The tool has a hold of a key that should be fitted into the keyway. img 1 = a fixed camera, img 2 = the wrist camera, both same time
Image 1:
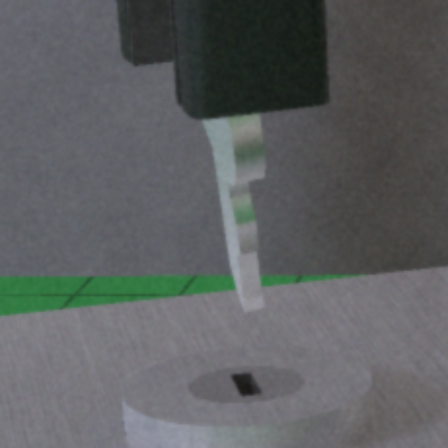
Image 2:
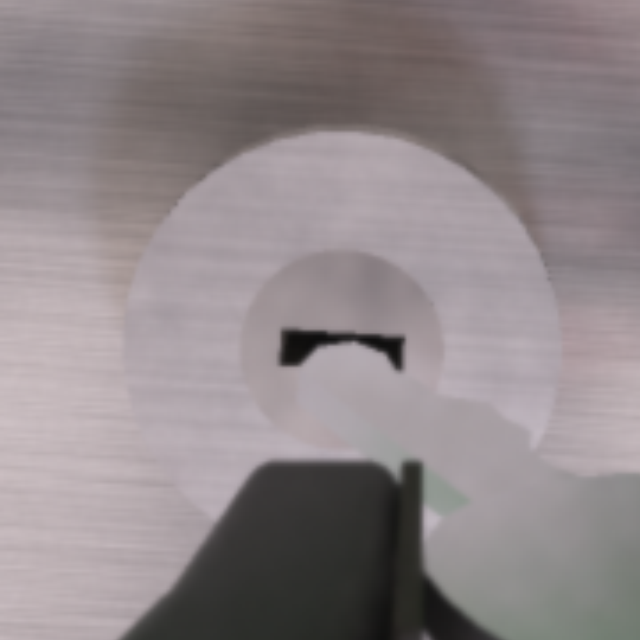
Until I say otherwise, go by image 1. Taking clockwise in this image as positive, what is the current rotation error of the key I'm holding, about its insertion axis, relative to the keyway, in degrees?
-4°
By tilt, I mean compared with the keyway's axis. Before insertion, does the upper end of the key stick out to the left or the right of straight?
left
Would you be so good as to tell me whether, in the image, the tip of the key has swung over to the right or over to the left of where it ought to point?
It has swung 3° over to the right.
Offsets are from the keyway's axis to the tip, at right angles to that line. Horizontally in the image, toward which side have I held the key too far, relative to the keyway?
The right.
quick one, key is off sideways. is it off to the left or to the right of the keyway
to the right
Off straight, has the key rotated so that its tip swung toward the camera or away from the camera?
Away from the camera
